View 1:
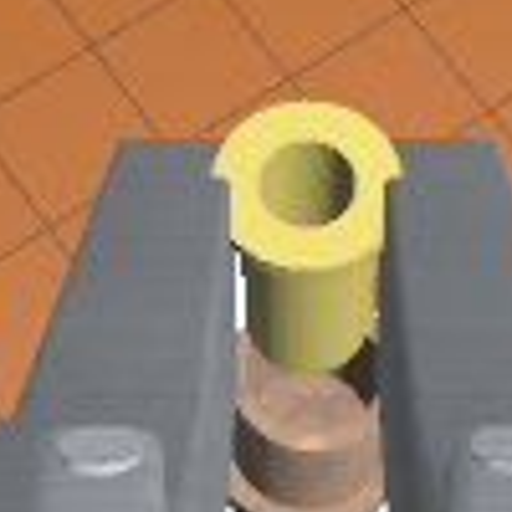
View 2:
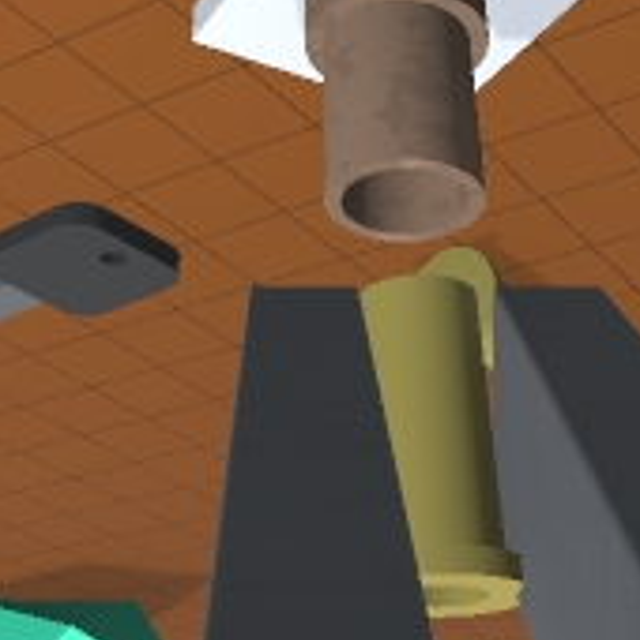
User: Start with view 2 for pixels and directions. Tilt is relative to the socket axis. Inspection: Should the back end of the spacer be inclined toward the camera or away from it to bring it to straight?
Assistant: The back end should be inclined 4° toward the camera.
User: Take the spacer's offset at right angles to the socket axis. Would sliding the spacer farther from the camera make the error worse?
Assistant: Yes
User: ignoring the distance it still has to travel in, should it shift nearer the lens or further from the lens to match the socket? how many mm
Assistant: nearer the lens, 2 mm
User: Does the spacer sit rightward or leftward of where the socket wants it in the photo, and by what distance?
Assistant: Rightward, 1 mm
